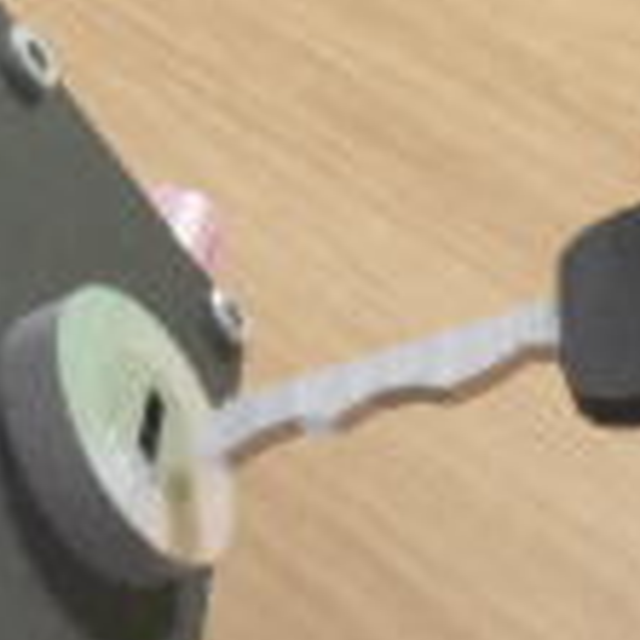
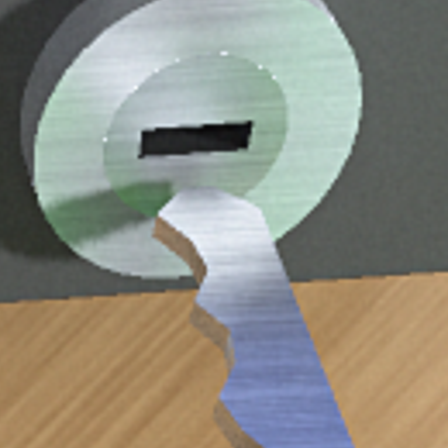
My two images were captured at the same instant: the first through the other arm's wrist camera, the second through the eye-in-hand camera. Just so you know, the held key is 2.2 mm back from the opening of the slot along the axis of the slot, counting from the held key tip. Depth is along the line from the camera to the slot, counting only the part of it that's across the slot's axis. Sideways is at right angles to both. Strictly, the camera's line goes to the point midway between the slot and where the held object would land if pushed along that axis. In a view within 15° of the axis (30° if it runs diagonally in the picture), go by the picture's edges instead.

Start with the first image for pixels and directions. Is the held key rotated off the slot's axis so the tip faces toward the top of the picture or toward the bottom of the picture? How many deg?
7° up
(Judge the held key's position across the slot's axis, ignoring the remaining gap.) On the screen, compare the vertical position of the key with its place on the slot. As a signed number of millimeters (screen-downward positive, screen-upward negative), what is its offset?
+3.3 mm
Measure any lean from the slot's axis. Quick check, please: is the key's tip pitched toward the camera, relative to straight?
Yes
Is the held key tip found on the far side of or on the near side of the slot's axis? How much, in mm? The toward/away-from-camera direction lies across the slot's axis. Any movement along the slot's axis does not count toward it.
2.1 mm to the far side
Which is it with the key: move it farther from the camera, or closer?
Move it closer to the camera, 2.1 mm.
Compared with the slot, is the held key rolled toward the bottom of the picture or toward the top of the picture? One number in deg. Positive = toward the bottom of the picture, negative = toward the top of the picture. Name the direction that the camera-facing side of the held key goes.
-2
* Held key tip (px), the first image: (198, 446)
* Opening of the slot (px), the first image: (151, 424)
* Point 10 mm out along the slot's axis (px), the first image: (250, 379)
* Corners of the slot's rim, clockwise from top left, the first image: (149, 383), (165, 403), (153, 467), (136, 447)
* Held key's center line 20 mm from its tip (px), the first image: (416, 379)
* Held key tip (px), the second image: (195, 197)
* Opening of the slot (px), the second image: (195, 139)
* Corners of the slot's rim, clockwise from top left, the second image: (142, 129), (253, 120), (247, 149), (138, 157)
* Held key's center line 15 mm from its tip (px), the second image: (242, 327)
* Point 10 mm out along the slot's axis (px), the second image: (227, 205)
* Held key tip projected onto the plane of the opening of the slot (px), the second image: (188, 183)
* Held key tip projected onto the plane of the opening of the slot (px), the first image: (177, 455)
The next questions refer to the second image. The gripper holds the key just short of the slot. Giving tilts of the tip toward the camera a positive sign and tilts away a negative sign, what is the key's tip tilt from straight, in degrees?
+8°
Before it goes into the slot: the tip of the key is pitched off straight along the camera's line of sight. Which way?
Toward the lens
